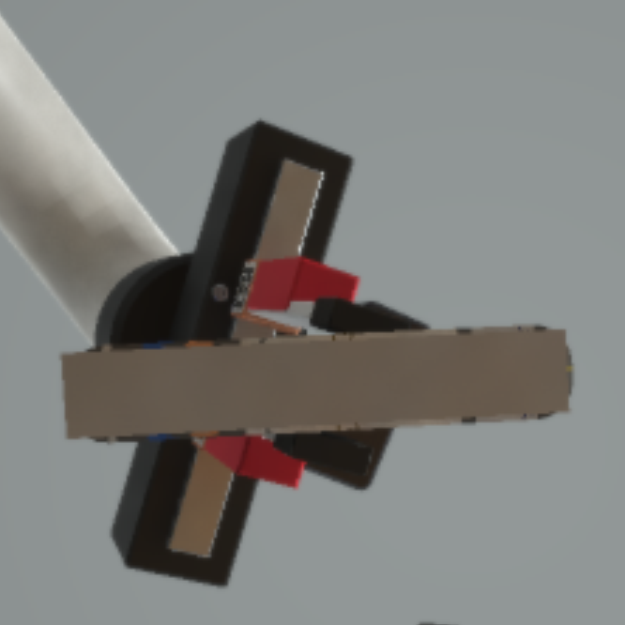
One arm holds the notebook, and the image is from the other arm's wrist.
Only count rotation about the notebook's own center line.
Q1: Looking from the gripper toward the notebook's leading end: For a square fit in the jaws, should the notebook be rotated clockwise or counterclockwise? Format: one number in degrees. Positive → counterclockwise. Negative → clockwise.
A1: +20
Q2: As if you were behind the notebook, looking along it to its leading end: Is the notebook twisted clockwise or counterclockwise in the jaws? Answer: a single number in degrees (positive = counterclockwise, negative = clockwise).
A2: -20
